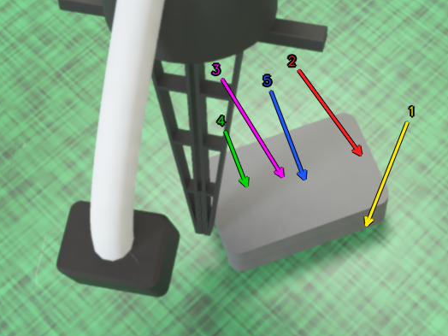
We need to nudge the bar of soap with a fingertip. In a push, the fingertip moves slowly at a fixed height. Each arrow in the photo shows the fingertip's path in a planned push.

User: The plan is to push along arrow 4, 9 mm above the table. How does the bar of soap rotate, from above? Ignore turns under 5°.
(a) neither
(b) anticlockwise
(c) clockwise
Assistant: b
